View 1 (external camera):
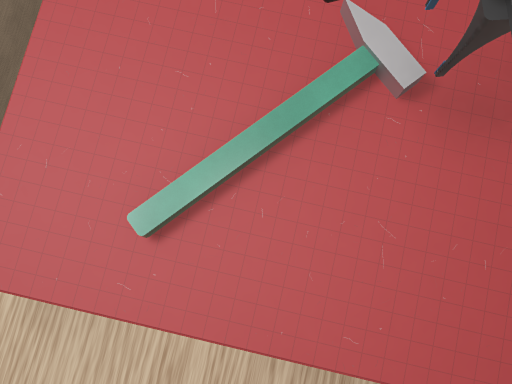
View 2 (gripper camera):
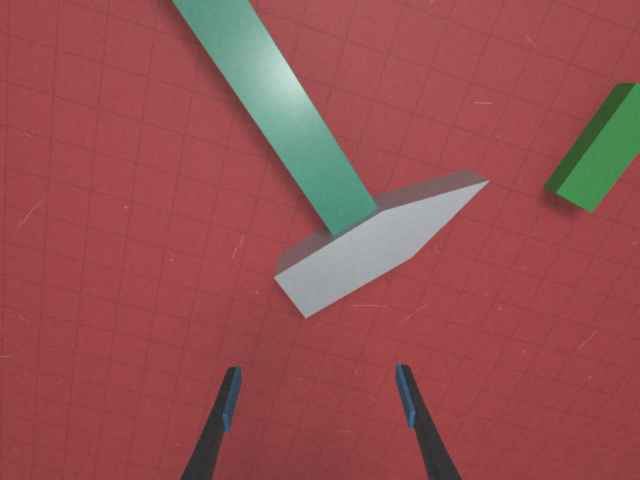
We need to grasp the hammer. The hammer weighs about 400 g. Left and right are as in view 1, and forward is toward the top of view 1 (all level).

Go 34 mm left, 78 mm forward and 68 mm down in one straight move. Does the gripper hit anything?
Yes.
